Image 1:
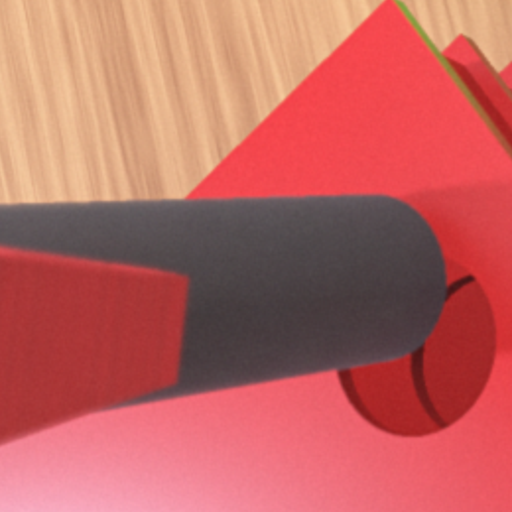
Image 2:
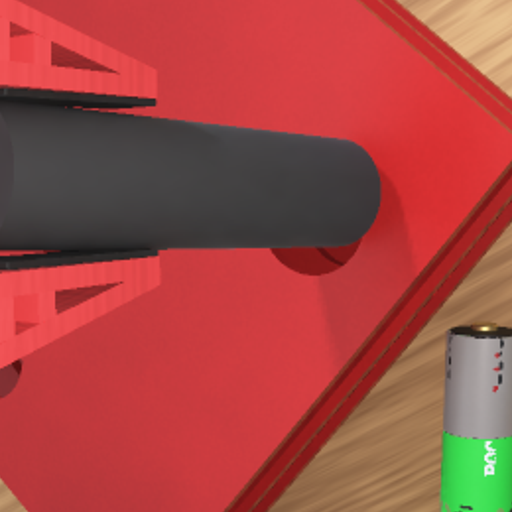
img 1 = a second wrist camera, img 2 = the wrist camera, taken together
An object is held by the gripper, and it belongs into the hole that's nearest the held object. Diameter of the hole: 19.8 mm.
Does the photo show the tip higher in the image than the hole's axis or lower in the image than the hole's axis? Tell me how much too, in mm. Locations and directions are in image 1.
6.0 mm higher

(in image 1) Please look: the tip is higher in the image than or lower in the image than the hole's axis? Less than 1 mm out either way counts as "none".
higher

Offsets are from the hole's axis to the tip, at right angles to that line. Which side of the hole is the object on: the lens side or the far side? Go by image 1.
the far side

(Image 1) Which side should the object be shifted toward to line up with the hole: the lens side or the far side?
the lens side

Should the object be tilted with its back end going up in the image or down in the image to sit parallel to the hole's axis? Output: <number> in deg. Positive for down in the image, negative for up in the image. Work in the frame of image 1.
-11

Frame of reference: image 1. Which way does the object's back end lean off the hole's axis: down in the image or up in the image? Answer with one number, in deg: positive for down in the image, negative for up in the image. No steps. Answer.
11

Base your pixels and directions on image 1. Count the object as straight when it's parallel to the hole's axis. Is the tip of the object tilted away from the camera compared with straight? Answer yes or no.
no

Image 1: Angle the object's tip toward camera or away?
away

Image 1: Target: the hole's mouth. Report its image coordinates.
[413, 343]

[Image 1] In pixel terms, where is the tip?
[376, 277]

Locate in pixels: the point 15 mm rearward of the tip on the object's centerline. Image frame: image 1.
[287, 286]

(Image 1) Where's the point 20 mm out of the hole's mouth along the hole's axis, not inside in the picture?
[309, 324]

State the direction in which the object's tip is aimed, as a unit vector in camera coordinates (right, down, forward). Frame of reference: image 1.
[0.50, -0.06, 0.86]

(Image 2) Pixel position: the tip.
[336, 192]

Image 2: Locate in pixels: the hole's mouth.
[311, 217]

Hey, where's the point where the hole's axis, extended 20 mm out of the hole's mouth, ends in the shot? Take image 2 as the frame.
[253, 221]

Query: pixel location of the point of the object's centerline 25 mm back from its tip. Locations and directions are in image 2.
[235, 187]

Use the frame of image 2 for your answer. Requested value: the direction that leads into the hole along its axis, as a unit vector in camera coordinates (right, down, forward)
[0.34, 0.01, 0.94]

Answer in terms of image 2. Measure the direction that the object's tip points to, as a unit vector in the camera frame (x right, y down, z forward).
[0.52, 0.05, 0.86]

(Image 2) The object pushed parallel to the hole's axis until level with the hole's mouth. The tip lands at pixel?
[344, 192]

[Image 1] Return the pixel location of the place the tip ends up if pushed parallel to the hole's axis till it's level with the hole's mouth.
[391, 281]

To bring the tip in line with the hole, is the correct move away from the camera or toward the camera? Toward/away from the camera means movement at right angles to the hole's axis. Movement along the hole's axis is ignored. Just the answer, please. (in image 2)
away

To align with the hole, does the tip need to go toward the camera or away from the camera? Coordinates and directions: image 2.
away
